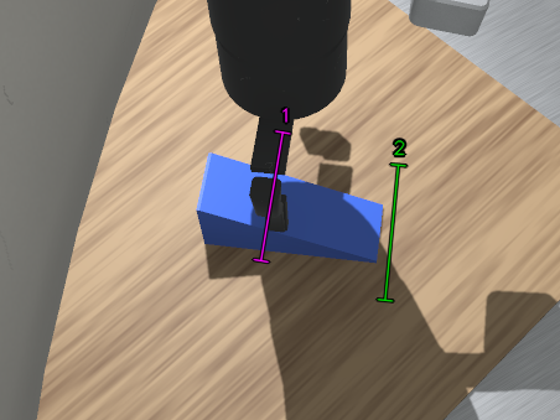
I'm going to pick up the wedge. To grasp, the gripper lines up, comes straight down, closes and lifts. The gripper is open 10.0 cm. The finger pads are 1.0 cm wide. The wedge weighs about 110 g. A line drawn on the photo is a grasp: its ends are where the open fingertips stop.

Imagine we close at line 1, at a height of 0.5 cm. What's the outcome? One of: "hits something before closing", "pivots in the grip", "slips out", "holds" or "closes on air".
holds
